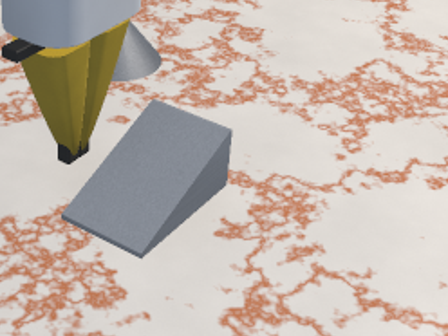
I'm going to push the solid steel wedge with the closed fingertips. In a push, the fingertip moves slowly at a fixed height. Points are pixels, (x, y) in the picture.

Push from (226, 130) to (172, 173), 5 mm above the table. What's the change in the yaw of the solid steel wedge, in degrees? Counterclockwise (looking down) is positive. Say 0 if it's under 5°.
0
